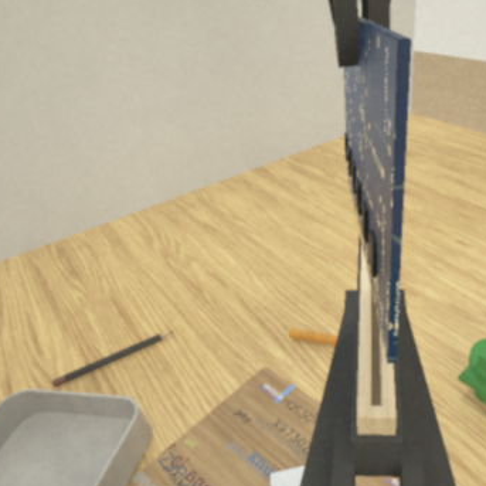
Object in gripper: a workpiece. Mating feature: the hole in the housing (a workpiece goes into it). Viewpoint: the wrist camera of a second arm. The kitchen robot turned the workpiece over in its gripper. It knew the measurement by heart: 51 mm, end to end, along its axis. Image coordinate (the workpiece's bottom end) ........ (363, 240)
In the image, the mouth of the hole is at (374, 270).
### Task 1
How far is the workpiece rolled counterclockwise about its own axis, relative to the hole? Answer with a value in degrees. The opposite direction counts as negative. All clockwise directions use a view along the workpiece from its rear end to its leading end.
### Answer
7

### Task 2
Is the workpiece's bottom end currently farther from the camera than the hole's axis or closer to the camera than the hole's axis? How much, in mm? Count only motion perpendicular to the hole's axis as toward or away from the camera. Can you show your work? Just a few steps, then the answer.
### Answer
Leading end at (363, 240), hole at (374, 270)
Gap along the axis ≈ 13.0 mm
Pushed straight in, it lands at (364, 277)
Its miss has a component of 7.1 px closer to the camera
Scale that way ≈ 2.05 px/mm
Offset = 7.1 / 2.05 = 3.5 mm
=> Closer, 3.5 mm

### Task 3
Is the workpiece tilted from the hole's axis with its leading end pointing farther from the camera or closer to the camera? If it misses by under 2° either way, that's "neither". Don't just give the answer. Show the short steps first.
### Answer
Leading end at (363, 240)
50 mm back along its center line: (360, 23)
If it were straight, that would be at (356, 25)
The difference has a component of 3.1 px farther from the camera
At about 0.8 px/mm, that's 3.1 / 0.8 = 3.9 mm
Its rear end leans asin(3.9 / 50) = 4° that way, so its leading end points closer to the camera
=> Closer

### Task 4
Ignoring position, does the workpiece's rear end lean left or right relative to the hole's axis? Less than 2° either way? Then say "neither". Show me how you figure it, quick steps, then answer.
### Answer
Leading end at (363, 240)
50 mm back along its center line: (360, 23)
If it were straight, that would be at (356, 25)
The difference has a component of 3.7 px right
At about 5.01 px/mm, that's 3.7 / 5.01 = 0.7 mm
Its rear end leans asin(0.7 / 50) = 1° that way, so its leading end points left
=> neither

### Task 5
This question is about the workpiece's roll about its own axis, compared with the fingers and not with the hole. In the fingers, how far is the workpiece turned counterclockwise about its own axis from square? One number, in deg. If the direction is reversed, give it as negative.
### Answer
0
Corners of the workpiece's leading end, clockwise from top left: (348, 181), (352, 181), (393, 354), (385, 355)
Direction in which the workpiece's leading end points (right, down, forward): [0.05, 0.80, 0.59]
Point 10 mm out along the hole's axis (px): (374, 242)
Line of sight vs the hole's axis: 53°
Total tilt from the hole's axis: 5°
